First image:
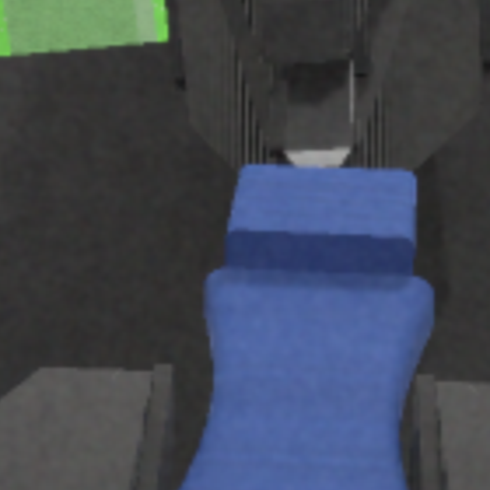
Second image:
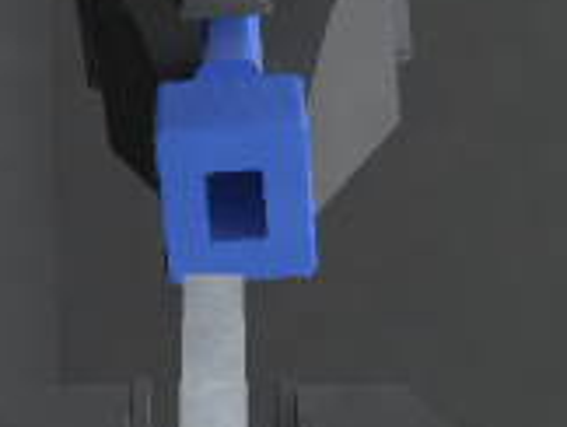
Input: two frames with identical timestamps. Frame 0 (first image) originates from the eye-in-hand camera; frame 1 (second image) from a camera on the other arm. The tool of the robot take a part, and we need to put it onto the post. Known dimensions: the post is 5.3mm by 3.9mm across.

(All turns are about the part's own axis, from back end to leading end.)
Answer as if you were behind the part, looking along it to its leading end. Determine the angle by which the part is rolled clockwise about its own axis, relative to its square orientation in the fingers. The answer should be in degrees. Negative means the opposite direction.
-1
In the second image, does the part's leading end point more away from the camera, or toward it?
toward
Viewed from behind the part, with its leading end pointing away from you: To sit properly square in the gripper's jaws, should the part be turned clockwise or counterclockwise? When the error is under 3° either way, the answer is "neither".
neither
